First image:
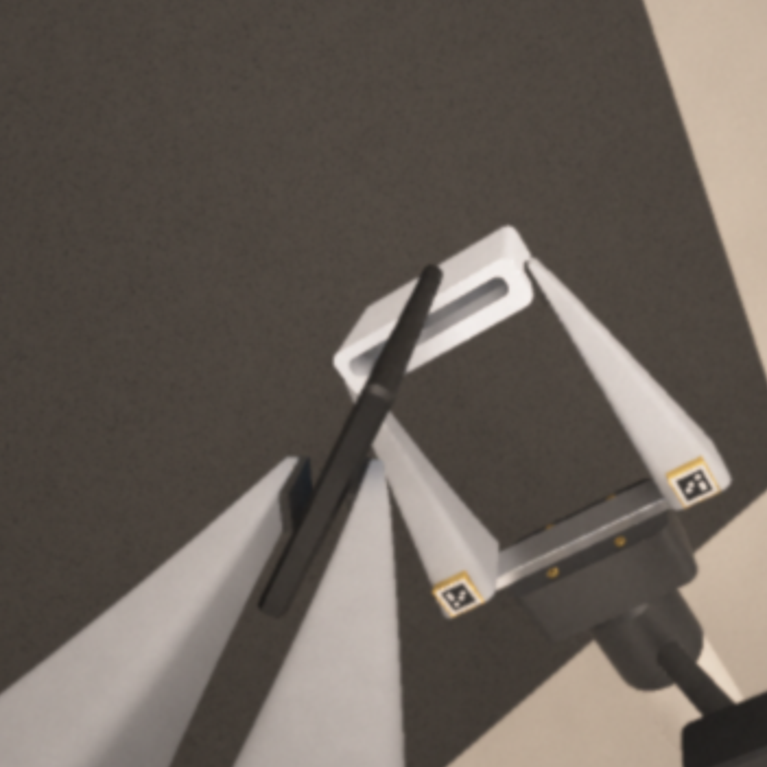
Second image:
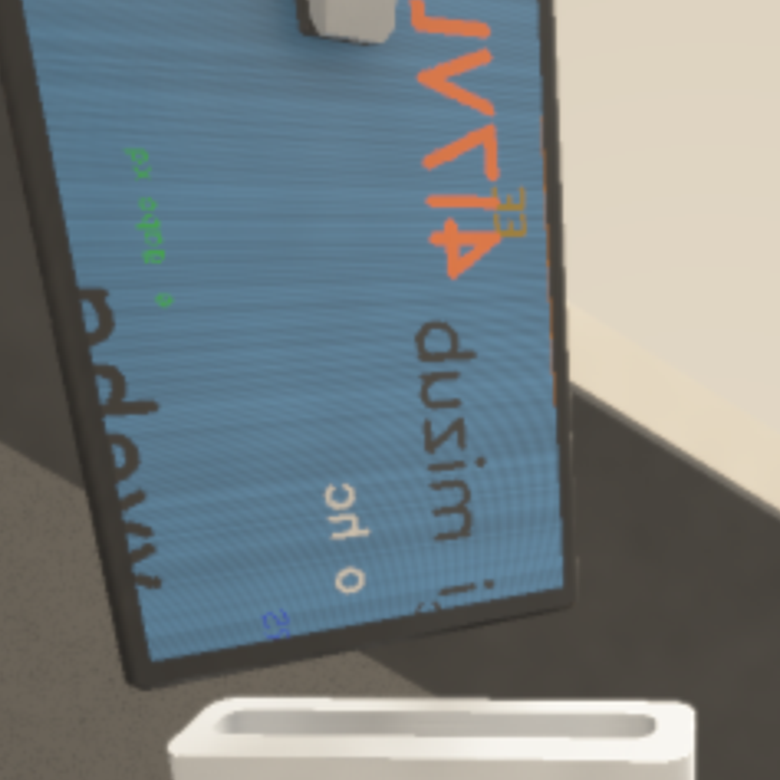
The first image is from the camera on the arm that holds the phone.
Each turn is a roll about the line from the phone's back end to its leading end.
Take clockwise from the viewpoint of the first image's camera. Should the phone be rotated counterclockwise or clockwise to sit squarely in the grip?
Counterclockwise
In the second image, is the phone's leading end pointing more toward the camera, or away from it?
Away
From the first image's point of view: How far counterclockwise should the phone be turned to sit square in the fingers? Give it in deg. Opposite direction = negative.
26
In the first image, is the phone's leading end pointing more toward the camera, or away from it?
Away
